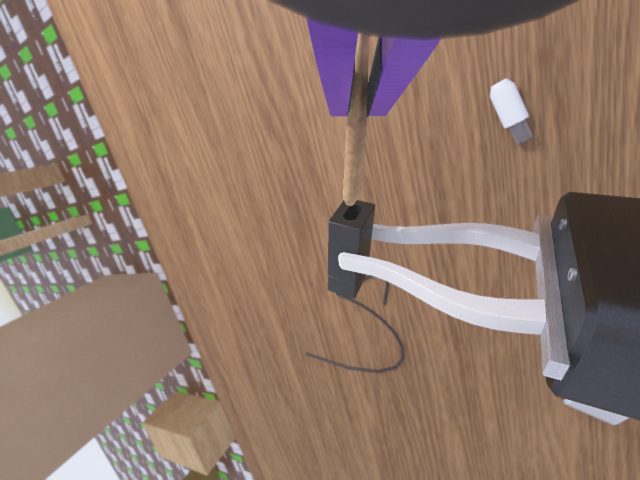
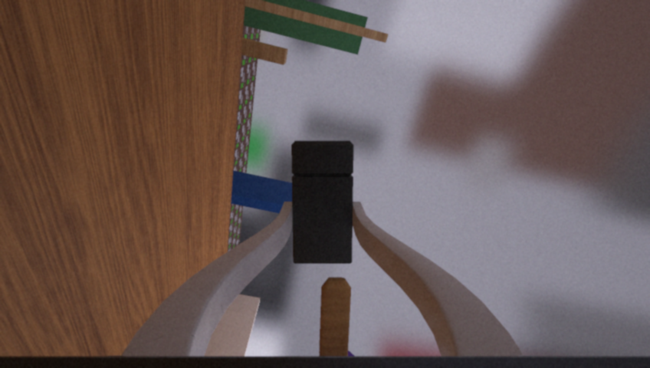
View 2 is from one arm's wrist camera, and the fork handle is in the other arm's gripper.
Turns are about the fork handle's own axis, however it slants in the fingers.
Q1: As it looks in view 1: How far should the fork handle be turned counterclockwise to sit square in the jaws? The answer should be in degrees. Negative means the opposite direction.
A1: 22

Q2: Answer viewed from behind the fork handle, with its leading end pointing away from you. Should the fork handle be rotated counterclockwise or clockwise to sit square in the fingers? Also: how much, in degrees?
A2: counterclockwise, 22 degrees
